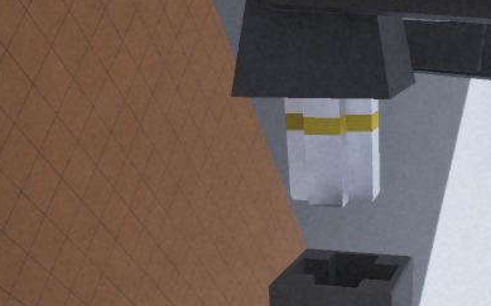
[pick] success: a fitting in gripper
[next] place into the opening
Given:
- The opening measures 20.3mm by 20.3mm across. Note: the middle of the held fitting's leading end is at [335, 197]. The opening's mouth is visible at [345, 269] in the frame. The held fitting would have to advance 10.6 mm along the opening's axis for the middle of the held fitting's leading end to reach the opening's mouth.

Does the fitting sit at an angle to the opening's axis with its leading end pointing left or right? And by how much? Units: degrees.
Right, 1°
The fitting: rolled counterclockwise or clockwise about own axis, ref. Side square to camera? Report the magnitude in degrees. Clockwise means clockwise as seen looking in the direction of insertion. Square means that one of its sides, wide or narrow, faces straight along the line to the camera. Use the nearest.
Clockwise, 14°
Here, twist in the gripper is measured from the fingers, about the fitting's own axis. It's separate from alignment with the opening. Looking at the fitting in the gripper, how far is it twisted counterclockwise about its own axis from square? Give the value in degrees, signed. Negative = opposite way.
+10
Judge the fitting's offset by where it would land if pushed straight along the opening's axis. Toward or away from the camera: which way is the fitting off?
Away from the camera
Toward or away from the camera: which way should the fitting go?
Toward the camera
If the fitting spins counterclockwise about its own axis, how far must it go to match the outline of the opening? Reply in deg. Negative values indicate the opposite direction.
-2
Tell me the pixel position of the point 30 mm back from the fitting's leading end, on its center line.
[329, 46]
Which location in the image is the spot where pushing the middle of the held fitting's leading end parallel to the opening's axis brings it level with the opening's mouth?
[336, 244]
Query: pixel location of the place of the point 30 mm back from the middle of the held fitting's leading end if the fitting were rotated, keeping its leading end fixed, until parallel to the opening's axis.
[333, 46]
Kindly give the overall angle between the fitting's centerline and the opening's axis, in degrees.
1°
